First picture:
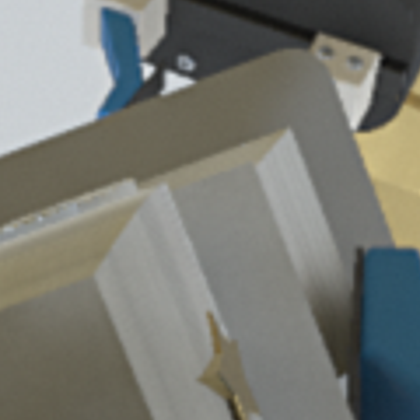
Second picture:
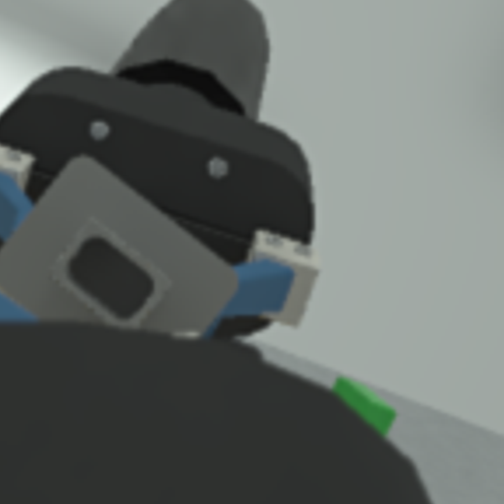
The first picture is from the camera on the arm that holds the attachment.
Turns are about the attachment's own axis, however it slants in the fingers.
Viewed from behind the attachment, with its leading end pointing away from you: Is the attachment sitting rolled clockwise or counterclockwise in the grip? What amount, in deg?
Counterclockwise, 20°
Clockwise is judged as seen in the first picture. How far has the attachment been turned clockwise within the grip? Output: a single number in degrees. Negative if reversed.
-20
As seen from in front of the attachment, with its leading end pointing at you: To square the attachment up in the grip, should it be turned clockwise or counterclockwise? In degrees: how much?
Counterclockwise, 20°
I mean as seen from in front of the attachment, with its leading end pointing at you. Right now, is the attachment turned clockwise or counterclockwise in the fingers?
Clockwise
